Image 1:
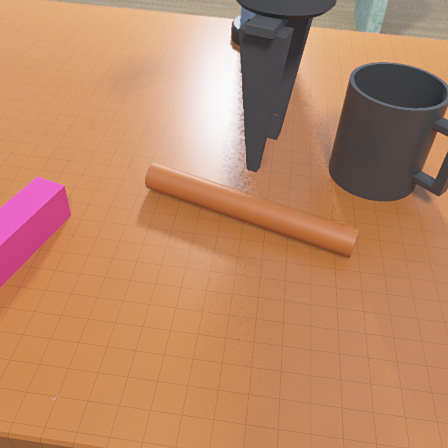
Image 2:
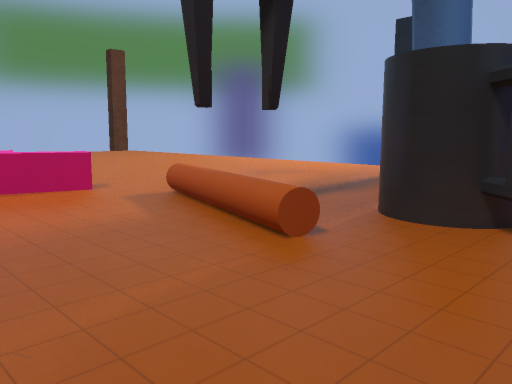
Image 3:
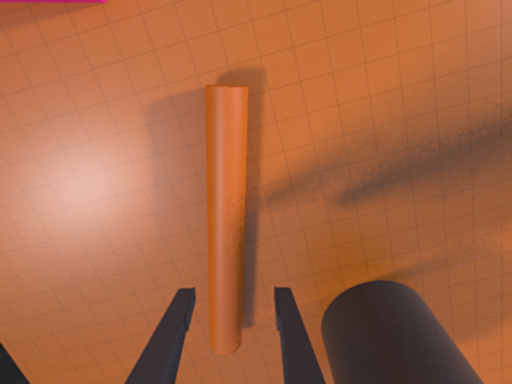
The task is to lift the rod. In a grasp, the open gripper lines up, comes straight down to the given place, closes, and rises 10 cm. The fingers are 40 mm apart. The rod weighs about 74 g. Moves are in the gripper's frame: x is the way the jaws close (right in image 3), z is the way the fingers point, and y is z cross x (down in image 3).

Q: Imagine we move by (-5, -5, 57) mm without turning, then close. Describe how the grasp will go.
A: It's held firmly, and lifts cleanly.

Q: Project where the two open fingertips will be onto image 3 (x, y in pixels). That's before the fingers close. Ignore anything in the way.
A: (201, 231) and (261, 231)

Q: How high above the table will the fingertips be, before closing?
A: 7 mm

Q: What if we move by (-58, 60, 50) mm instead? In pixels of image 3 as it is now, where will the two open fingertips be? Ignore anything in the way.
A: (131, 316) and (187, 316)

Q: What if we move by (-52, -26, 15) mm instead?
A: (97, 234) and (173, 233)

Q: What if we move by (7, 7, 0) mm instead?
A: (210, 304) and (287, 303)
